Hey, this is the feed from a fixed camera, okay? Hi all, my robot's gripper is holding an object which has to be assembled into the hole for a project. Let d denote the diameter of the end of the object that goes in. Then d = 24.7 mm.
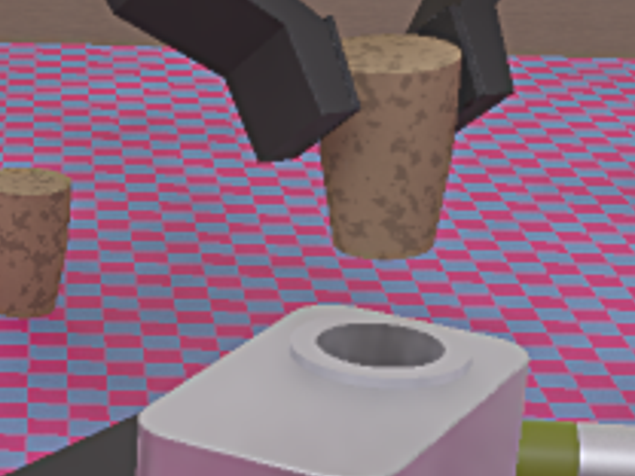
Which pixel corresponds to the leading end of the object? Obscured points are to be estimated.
(383, 242)
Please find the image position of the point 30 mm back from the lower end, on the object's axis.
(387, 89)
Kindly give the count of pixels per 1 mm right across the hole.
5.1
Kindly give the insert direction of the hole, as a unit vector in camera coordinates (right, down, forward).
[-0.02, 0.92, 0.39]
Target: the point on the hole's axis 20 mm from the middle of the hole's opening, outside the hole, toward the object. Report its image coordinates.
(389, 248)
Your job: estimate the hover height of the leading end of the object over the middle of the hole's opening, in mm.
24 mm
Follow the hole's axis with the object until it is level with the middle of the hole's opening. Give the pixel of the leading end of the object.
(372, 359)
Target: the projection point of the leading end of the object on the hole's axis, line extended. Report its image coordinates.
(391, 229)
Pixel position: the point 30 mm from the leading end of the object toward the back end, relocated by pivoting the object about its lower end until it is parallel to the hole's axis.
(397, 87)
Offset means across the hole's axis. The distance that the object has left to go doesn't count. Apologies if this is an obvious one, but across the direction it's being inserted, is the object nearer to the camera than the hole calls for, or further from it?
nearer
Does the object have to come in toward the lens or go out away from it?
out
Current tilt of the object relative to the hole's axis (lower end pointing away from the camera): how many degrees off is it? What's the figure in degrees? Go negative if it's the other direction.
3
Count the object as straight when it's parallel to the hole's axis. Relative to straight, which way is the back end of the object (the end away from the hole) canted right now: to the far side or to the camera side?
Camera side
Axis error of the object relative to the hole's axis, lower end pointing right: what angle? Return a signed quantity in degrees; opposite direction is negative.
3
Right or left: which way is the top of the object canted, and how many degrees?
Left, 3 degrees
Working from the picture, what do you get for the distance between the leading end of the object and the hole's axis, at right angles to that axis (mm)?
9 mm
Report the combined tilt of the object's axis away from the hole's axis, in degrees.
4°
